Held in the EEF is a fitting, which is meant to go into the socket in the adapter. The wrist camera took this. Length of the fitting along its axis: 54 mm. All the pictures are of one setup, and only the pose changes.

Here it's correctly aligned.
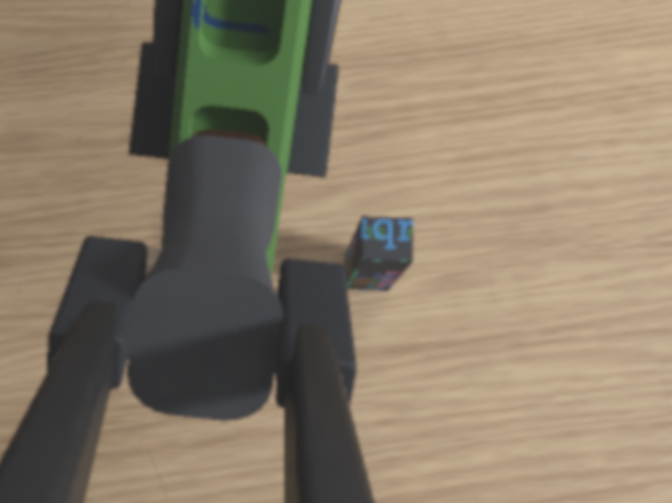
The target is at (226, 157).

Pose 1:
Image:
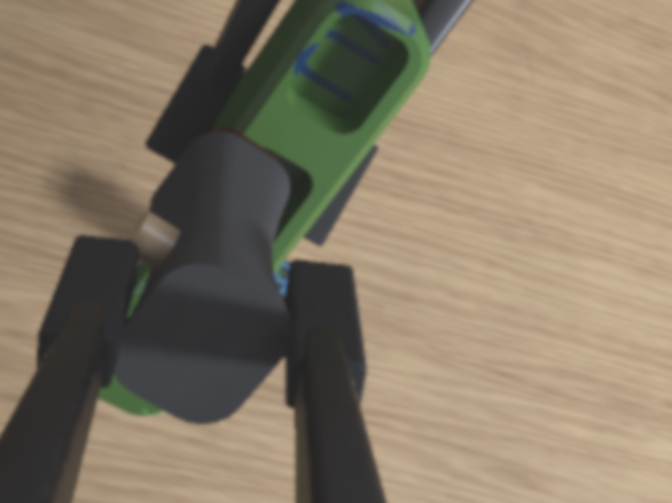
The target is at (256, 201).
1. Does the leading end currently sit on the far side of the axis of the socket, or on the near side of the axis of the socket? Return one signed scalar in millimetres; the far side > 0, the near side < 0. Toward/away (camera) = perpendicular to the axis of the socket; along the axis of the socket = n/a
-4.5
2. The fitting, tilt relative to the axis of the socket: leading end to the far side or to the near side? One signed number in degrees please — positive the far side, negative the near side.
2
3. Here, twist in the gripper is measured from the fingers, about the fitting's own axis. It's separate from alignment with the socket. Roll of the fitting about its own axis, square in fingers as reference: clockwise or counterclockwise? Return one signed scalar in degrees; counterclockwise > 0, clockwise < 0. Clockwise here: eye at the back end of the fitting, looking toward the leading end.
-29
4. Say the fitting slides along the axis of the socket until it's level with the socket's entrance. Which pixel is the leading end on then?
(221, 178)
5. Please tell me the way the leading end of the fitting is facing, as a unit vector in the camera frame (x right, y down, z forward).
[0.02, -0.37, 0.93]
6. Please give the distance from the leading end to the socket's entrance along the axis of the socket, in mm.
0.5 mm

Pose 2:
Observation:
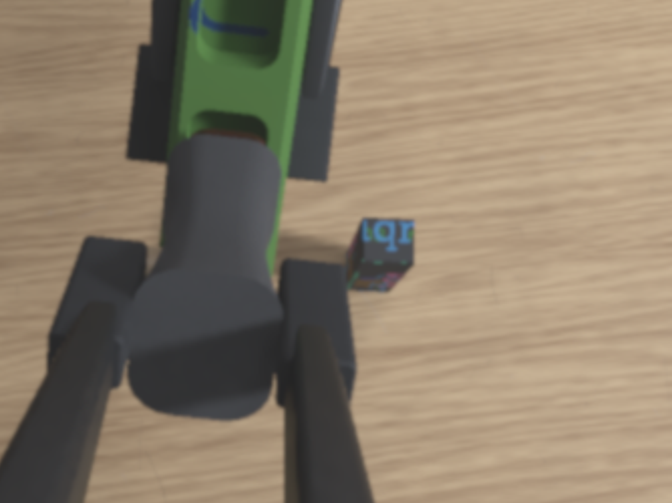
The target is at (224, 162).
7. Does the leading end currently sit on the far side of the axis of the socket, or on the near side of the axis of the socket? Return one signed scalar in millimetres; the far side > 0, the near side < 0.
0.3
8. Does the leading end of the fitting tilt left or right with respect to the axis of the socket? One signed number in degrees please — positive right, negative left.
0
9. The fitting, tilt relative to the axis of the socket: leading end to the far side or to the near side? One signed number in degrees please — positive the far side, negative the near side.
0
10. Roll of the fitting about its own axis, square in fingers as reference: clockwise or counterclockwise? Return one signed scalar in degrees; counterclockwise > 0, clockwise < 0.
0
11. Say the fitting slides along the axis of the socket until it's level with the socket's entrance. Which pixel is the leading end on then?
(225, 163)
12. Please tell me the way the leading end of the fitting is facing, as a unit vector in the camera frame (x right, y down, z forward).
[0.02, -0.37, 0.93]
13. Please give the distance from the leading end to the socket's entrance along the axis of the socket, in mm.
6.6 mm

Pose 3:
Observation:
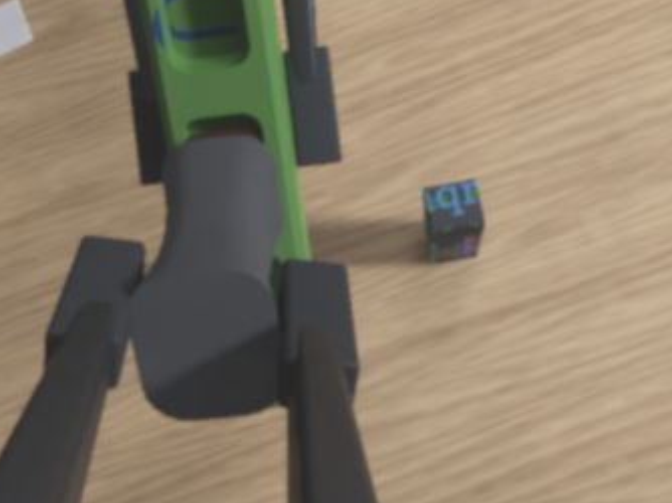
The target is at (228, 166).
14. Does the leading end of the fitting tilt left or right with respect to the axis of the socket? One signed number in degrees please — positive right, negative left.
0
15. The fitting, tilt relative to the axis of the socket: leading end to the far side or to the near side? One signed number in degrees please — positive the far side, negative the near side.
0
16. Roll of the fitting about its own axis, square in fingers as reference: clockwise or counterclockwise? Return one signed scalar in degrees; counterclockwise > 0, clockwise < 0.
15
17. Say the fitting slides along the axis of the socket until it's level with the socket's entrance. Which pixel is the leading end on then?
(226, 166)
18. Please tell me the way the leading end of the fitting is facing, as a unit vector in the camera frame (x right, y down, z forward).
[0.02, -0.37, 0.93]
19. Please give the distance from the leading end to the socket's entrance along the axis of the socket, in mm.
5.9 mm

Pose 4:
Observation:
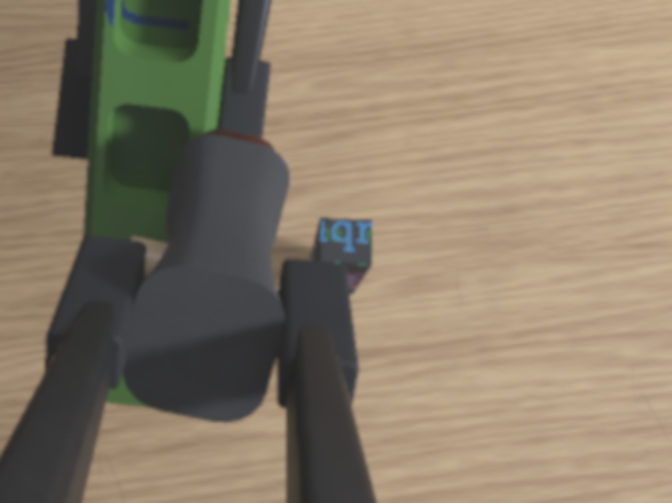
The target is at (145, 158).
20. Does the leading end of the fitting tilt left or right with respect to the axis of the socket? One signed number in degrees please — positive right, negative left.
2
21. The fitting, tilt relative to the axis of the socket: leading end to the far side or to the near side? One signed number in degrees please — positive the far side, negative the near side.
0
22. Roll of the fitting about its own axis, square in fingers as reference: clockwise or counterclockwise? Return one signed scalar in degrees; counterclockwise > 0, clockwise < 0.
-5
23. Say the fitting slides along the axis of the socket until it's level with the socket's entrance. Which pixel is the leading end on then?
(230, 174)
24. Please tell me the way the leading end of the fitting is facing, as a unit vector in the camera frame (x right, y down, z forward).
[0.05, -0.36, 0.93]
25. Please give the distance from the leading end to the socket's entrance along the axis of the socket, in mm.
3.0 mm
